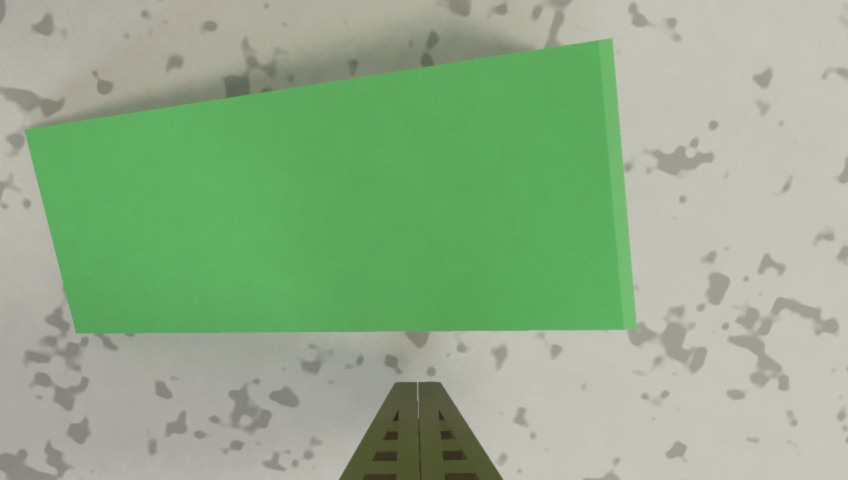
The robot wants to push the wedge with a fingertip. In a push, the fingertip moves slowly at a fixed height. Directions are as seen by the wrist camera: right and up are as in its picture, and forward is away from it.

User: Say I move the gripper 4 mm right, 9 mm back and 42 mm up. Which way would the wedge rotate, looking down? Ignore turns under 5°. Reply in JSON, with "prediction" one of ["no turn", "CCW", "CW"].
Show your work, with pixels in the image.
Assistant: The push goes from (417, 420) to (439, 209).
In the image, it goes mostly up.
The center of mass is at (379, 196).
The push's line passes right of the center of mass.
Pushing up, right of the center of mass, turns it counterclockwise.
Answer: {"prediction": "CCW"}

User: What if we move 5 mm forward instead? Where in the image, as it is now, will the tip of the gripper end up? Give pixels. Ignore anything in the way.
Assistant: (418, 415)

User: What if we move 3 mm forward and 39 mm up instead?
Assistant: (417, 229)

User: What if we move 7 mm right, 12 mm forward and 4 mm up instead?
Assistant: (450, 387)

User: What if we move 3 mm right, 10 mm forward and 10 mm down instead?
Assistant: (430, 455)

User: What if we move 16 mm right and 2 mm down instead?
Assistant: (495, 431)
